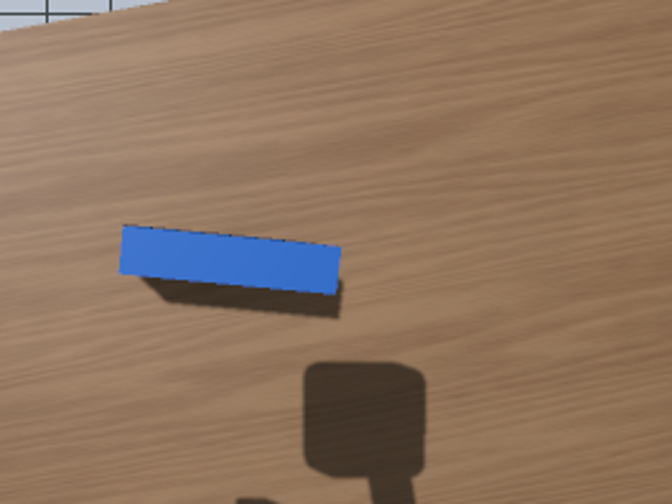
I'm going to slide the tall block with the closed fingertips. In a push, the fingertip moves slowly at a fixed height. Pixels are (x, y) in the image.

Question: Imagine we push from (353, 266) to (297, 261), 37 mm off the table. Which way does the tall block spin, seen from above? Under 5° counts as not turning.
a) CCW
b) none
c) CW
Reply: b
